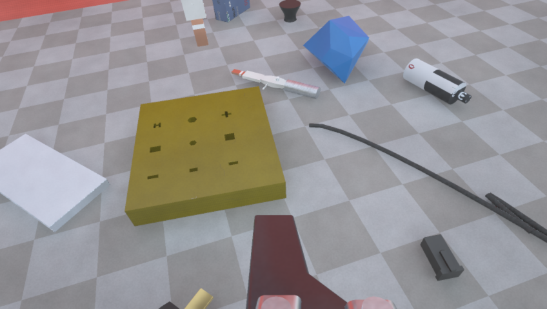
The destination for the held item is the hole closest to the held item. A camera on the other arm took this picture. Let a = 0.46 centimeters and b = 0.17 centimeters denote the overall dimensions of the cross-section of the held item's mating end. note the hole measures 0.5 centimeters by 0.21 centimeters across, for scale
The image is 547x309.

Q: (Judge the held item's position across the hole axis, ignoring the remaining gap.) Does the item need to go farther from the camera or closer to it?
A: Closer to the camera, by 7 mm.

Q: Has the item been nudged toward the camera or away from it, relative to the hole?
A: Away from it

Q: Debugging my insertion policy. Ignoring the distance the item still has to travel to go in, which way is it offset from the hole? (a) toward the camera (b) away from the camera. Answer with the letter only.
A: b

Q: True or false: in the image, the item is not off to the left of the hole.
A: False

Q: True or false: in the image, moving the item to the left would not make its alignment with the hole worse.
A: False
